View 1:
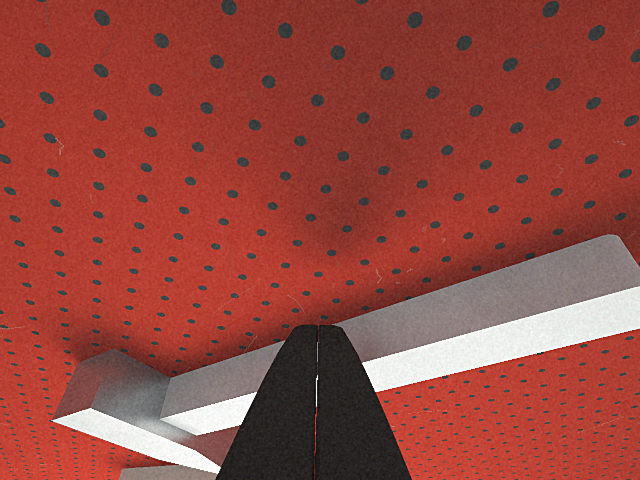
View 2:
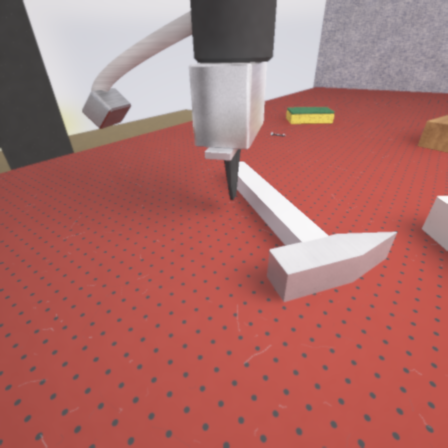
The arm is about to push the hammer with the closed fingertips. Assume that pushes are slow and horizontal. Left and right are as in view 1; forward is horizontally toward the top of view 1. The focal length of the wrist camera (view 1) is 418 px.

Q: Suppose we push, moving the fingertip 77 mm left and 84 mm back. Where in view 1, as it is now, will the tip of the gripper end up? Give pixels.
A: (154, 422)

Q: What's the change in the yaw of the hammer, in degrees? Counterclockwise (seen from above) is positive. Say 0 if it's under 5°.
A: 0

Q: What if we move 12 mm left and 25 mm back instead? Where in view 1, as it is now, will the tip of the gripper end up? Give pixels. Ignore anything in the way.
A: (286, 364)

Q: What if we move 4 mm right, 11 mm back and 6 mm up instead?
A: (330, 361)
